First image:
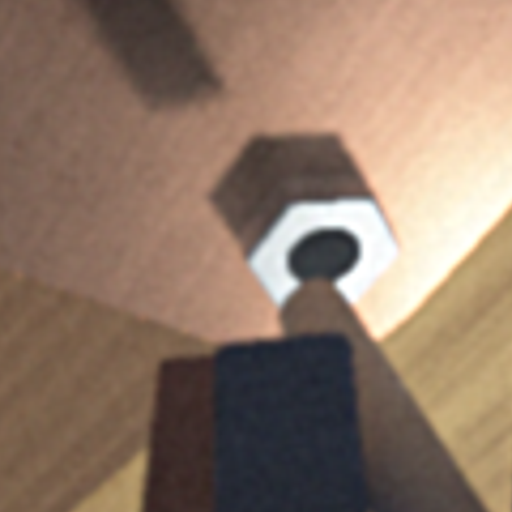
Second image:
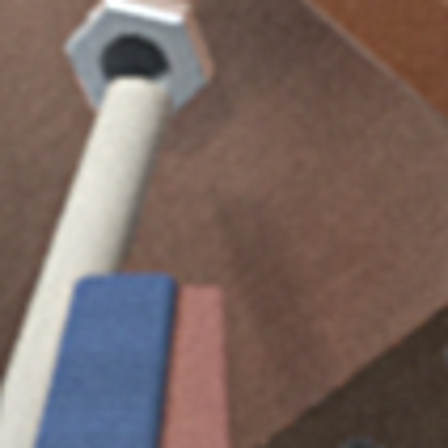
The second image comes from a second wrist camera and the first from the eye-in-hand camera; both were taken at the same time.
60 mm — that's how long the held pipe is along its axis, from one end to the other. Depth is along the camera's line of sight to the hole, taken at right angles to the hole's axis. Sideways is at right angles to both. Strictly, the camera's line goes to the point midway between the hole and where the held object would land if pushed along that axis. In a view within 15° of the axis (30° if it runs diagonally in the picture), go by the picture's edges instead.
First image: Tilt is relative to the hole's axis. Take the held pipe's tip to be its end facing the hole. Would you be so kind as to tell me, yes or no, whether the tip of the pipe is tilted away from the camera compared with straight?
Yes
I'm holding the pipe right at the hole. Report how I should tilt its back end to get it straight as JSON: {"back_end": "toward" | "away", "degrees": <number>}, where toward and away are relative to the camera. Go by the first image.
{"back_end": "away", "degrees": 22}
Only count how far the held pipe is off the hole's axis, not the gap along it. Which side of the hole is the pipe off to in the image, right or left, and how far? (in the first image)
Left, 2.6 mm
